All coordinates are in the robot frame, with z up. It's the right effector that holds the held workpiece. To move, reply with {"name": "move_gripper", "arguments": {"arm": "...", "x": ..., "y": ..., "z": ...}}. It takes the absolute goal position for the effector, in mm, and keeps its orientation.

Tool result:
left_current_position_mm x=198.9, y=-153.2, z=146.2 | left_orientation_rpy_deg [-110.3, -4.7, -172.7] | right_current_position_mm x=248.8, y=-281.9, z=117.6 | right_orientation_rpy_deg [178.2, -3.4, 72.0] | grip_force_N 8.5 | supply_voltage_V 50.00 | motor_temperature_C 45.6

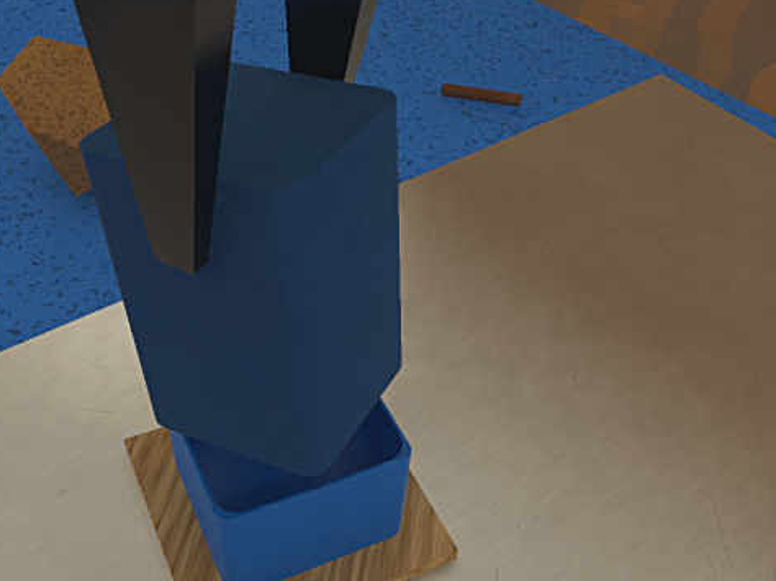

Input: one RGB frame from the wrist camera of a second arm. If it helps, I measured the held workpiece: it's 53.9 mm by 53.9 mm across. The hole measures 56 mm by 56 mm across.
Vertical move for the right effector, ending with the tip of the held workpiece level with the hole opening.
{"name": "move_gripper", "arguments": {"arm": "right", "x": 248.8, "y": -281.9, "z": 106.7}}

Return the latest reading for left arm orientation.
[-110.3, -4.7, -172.7]

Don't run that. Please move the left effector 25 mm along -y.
{"name": "move_gripper", "arguments": {"arm": "left", "x": 198.9, "y": -178.2, "z": 146.2}}
